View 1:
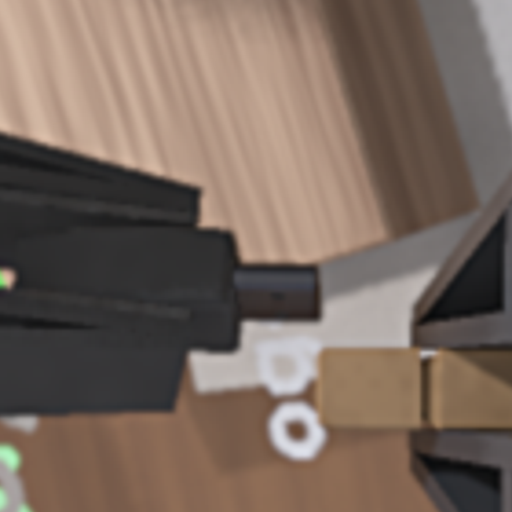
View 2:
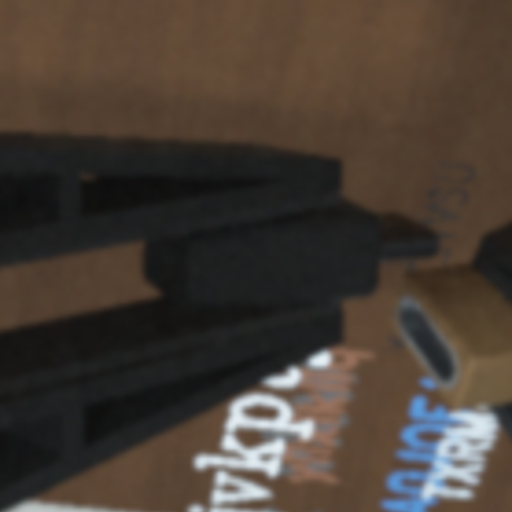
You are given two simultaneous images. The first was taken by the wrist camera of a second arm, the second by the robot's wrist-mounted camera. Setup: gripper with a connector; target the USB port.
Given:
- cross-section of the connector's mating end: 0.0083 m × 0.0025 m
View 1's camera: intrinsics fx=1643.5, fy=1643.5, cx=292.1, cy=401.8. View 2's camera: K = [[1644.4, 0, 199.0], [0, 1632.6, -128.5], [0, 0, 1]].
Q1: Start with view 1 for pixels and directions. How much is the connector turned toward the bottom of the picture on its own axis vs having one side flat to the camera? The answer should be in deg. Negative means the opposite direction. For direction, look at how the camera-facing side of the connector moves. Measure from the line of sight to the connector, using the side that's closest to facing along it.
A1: -27
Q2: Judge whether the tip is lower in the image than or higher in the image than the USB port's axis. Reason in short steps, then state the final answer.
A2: Tip at (320, 293), USB port at (319, 387)
Gap along the axis ≈ 0.3 mm
Pushed straight in, it lands at (323, 293)
Its miss has a component of 93.9 px toward the top of the picture
Scale that way ≈ 12.17 px/mm
Offset = 93.9 / 12.17 = 7.7 mm
So: Higher
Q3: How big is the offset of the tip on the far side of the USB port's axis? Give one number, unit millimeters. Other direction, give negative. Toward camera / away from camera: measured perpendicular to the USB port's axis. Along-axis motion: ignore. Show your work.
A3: View 1: tip at (320, 293), USB port at (319, 387)
View 2: tip at (416, 234), USB port at (427, 341)
Let g be the gap along the axis, d the offset away from view 1's camera, and s the offset downward in view 1
s ≈ -7.7 mm
In view 1 it looks 0.0 mm out along the axis: 1.0 g - 0.04 d = 0.0
In view 2 it looks -9.3 mm across the axis (down is positive): -0.76 d + 0.65 s = -9.3
Solving: g = 0.2 mm, d = 5.7 mm
So: 5.7
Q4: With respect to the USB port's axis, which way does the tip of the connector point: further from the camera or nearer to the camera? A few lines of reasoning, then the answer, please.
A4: Tip at (320, 293)
20 mm back along its center line: (85, 289)
If it were straight, that would be at (83, 292)
The difference has a component of 1.5 px further from the camera
At about 2.21 px/mm, that's 1.5 / 2.21 = 0.7 mm
Its rear end leans asin(0.7 / 20) = 2° that way, so its tip points nearer to the camera
So: Nearer
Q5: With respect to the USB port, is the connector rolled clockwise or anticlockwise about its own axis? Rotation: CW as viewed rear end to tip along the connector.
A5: Anticlockwise
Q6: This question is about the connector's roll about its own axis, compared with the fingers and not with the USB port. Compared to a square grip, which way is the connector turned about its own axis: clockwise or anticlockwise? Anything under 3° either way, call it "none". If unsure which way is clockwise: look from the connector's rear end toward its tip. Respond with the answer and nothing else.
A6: Clockwise
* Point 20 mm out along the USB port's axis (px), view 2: (231, 375)
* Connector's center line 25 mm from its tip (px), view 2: (165, 258)
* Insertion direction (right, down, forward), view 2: [0.89, -0.01, 0.46]
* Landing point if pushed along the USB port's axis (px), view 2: (418, 233)
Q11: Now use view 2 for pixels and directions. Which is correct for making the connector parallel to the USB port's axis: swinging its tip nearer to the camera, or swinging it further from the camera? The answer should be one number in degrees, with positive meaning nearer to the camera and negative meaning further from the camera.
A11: -1
